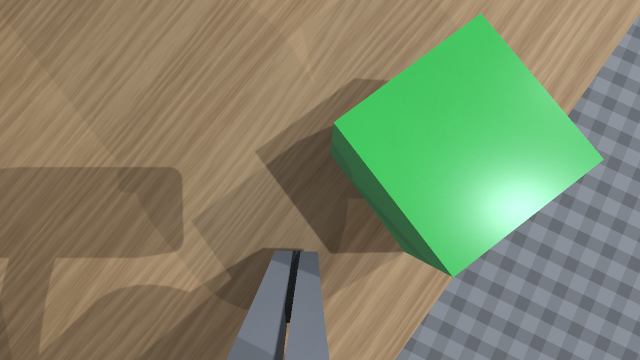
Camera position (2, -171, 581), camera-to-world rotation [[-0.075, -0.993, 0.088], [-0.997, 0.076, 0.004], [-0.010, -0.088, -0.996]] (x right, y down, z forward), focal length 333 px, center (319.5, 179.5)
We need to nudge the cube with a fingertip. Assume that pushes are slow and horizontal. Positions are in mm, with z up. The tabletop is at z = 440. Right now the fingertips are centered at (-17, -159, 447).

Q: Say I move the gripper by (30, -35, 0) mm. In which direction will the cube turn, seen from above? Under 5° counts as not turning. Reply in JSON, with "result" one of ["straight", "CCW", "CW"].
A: {"result": "CW"}

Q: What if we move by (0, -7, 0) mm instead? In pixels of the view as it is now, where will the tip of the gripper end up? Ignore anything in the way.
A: (313, 256)

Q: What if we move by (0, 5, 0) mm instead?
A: (284, 259)

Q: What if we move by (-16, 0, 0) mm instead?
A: (299, 300)
